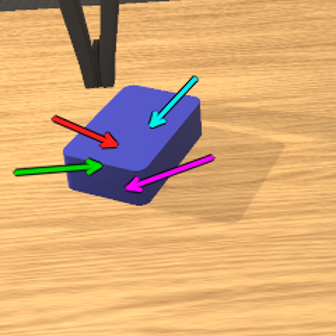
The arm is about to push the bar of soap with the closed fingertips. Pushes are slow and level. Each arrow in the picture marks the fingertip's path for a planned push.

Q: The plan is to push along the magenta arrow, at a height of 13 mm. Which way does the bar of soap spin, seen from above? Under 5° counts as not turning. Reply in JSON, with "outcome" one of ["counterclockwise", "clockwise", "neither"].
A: {"outcome": "clockwise"}
